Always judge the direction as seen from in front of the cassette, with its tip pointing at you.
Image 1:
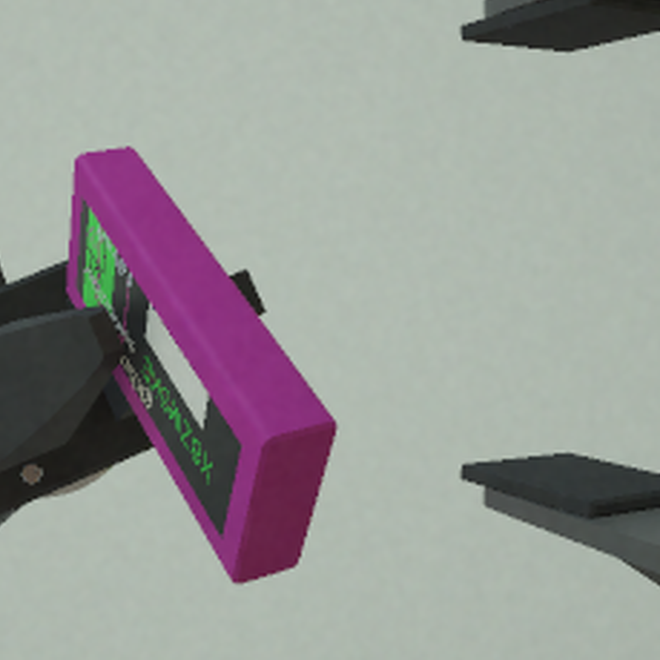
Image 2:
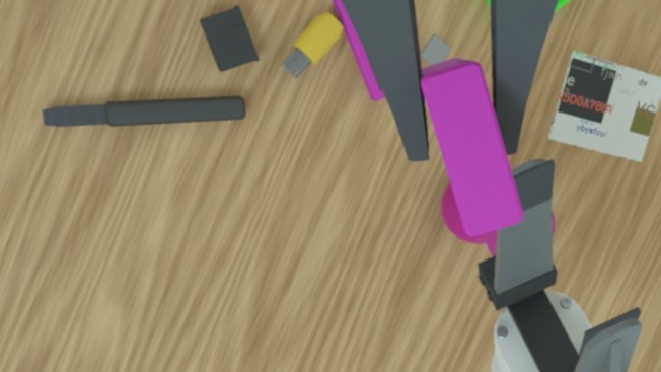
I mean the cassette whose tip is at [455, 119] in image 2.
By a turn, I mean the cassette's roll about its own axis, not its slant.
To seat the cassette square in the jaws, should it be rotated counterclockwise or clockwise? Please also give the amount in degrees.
13 degrees counterclockwise
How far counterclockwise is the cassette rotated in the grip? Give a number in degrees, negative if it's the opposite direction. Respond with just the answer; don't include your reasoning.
-13
